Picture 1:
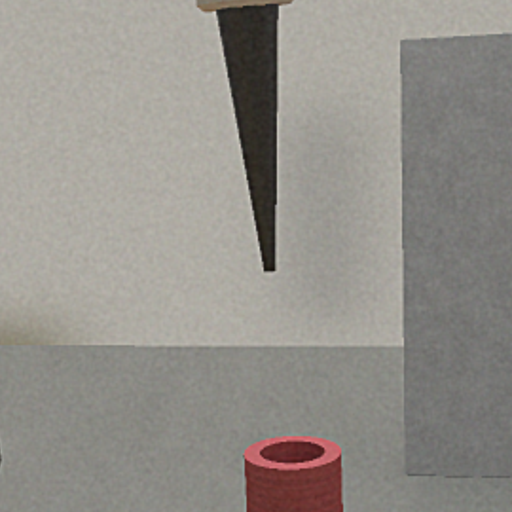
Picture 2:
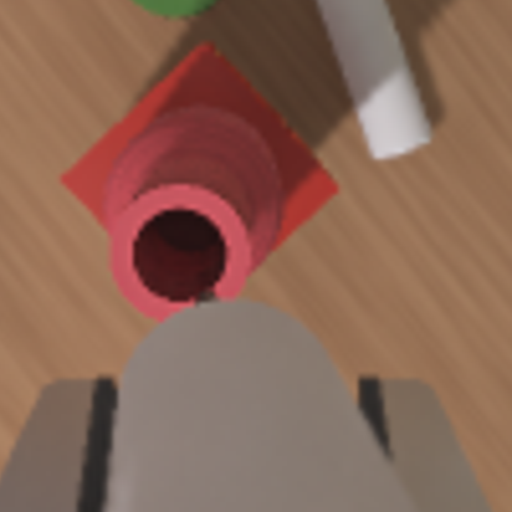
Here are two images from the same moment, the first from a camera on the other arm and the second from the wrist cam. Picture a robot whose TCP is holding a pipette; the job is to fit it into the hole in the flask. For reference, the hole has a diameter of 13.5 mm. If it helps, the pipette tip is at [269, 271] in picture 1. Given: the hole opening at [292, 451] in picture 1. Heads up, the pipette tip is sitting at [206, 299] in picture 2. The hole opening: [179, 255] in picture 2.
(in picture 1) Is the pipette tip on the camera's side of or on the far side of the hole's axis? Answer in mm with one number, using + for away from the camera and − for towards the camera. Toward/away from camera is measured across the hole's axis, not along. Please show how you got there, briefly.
Tip at [269, 271], hole at [292, 451]
Gap along the axis ≈ 38.4 mm
Pushed straight in, it lands at [277, 458]
Its miss has a component of 5.9 px towards the camera
Scale that way ≈ 1.69 px/mm
Offset = 5.9 / 1.69 = 3.5 mm
=> -3.5
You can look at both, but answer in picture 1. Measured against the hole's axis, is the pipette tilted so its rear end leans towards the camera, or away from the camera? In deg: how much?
Towards, 2°
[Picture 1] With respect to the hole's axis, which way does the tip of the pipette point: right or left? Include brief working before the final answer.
Tip at [269, 271]
30 mm back along its center line: [256, 113]
If it were straight, that would be at [263, 112]
The difference has a component of 7.0 px left
At about 5.37 px/mm, that's 7.0 / 5.37 = 1.3 mm
Its rear end leans asin(1.3 / 30) = 2° that way, so its tip points right
=> Right
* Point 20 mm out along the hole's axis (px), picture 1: [288, 357]
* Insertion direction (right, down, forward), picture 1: [0.05, 0.97, 0.23]
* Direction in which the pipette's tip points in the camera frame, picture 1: [0.09, 0.96, 0.27]
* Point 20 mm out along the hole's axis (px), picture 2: [173, 278]
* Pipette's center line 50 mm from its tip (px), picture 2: [230, 411]
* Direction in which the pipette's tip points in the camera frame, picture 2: [-0.04, -0.15, 0.99]
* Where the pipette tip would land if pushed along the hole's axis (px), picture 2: [212, 251]
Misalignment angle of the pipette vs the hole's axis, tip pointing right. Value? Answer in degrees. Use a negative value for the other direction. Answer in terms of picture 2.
-3
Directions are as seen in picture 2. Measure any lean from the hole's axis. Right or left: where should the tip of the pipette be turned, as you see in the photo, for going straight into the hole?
right
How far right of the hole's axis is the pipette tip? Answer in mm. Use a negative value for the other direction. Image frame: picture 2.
4.6
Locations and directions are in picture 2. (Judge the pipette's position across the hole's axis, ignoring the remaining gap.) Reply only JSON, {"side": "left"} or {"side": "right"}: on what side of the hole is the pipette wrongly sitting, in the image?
{"side": "right"}
